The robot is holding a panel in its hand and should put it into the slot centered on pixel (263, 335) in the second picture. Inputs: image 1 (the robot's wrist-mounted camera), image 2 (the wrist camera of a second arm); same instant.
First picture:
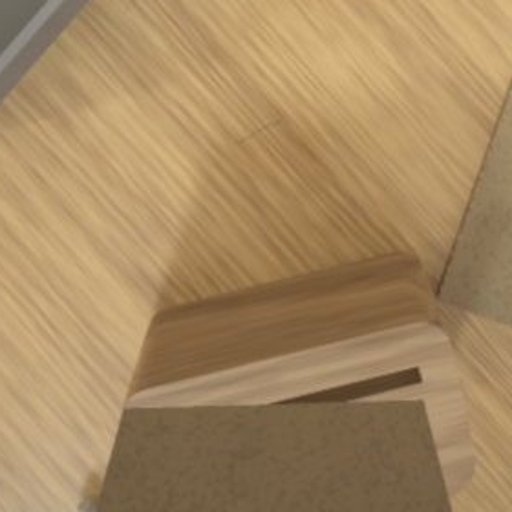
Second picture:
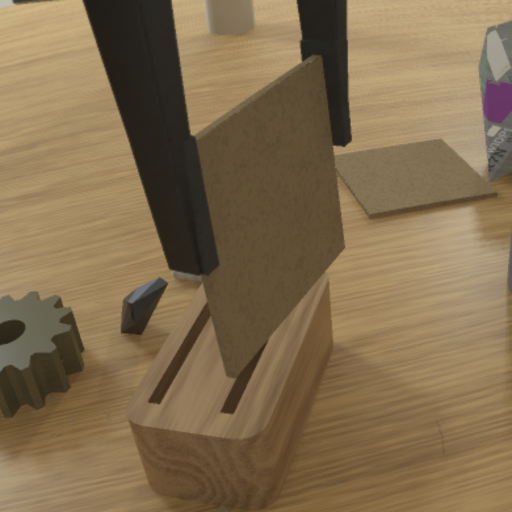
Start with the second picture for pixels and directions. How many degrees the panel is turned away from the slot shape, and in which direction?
13° clockwise

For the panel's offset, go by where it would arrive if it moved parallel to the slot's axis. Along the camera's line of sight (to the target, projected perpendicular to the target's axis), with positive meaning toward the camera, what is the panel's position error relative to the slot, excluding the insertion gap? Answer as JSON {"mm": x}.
{"mm": 3}

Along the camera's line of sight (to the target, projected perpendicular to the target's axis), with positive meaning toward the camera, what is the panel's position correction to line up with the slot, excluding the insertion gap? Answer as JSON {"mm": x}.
{"mm": -3}

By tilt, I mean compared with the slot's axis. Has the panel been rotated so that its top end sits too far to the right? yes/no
no

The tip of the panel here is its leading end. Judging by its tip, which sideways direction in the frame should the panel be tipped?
Left

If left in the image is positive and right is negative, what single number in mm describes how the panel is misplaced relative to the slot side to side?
-9 mm

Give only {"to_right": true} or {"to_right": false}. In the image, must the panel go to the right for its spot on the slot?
{"to_right": false}

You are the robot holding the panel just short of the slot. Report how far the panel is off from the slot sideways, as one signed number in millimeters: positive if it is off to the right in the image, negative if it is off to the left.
+9 mm
